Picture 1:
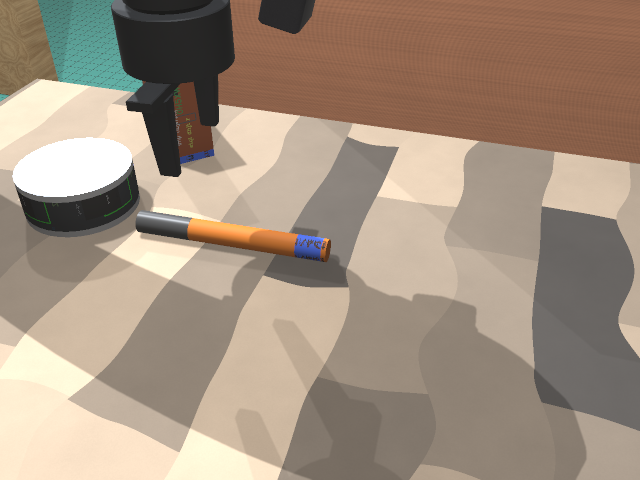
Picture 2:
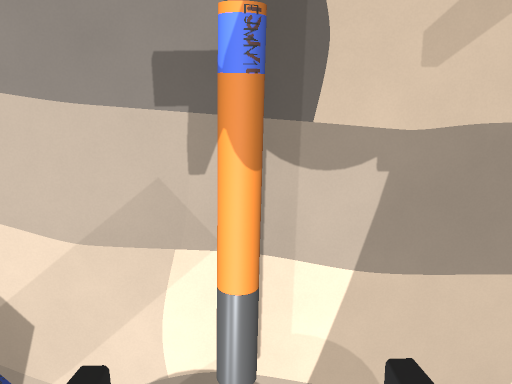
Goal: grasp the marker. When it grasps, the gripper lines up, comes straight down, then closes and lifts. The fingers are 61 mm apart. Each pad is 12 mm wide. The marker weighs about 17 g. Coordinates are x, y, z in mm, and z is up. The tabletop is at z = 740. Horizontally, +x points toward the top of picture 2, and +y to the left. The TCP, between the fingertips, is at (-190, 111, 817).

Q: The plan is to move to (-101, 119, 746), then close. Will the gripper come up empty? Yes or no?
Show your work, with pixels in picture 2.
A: Open fingertips: (130, 9) and (314, 7)
Their height above the table: 6 mm
Way in: clear.
The fingers overlap it by 10 mm from their tips.
Width at the pads: 15 mm
Once gripped, the pads press on it head-on.
Weight: about 17 g
Center of mass: (239, 211), 68 mm horizontally from the middle of where it's gripped
The pads can hold that.
Answer: No

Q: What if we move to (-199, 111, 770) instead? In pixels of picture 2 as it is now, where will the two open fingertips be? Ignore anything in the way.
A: (156, 313) and (339, 309)

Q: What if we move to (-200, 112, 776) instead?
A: (149, 324) and (339, 320)
